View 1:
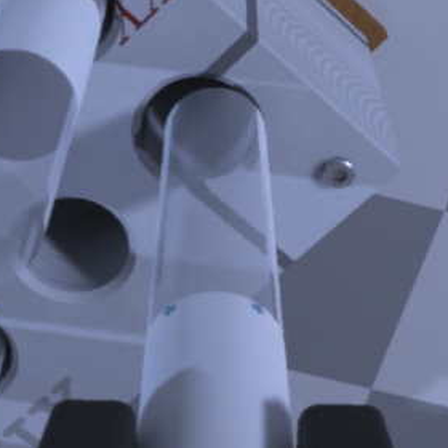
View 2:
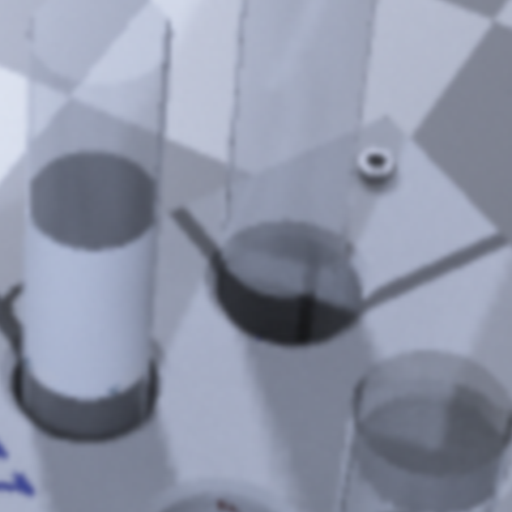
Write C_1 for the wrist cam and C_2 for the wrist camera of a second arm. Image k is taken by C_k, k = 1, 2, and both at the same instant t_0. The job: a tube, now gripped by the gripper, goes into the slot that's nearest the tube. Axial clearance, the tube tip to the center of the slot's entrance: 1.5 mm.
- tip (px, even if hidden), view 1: (215, 129)
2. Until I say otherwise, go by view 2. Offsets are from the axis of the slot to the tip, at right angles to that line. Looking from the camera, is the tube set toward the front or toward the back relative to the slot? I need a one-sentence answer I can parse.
It is set toward the back.
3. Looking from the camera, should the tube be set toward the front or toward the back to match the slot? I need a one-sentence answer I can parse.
It should be set toward the front.
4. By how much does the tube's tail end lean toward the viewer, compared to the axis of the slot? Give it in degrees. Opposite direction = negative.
-1
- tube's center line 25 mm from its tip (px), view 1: (215, 245)
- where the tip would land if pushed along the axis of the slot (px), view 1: (215, 123)
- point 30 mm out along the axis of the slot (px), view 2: (316, 63)
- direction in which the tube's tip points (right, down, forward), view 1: [-0.01, -0.38, 0.93]
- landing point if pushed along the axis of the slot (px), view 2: (280, 264)
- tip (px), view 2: (281, 254)
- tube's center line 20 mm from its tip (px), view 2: (296, 109)
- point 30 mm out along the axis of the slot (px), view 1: (189, 279)
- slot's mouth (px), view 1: (198, 133)
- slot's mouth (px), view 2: (289, 282)
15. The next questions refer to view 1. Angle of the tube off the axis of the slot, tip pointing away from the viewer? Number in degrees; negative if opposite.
1
